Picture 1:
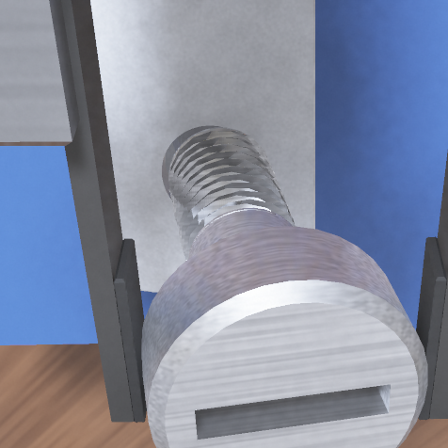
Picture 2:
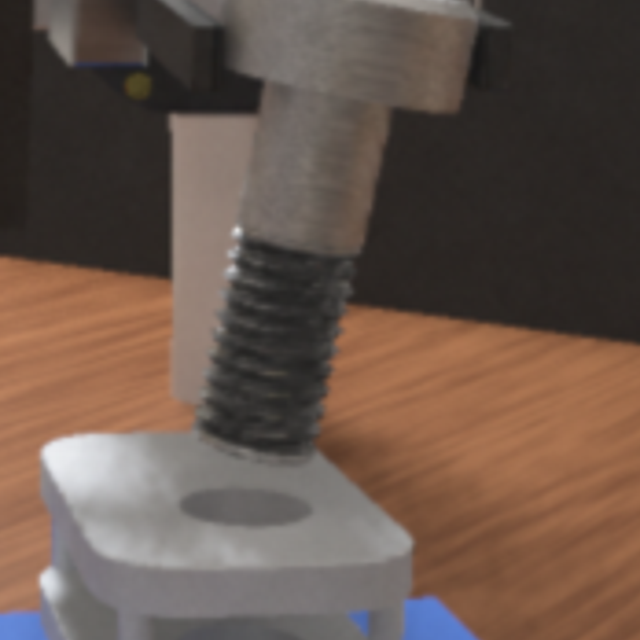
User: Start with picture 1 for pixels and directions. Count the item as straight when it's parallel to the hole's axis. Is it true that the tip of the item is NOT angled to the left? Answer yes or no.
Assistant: no
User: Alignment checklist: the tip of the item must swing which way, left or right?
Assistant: right
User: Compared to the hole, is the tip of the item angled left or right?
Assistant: Left.
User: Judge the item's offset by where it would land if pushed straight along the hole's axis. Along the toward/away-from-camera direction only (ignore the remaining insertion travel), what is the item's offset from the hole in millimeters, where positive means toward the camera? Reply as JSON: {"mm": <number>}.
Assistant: {"mm": 4}
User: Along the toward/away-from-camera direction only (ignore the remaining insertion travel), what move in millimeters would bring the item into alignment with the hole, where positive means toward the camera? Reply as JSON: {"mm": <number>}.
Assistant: {"mm": -4}
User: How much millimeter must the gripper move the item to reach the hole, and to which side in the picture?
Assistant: 1 mm to the left
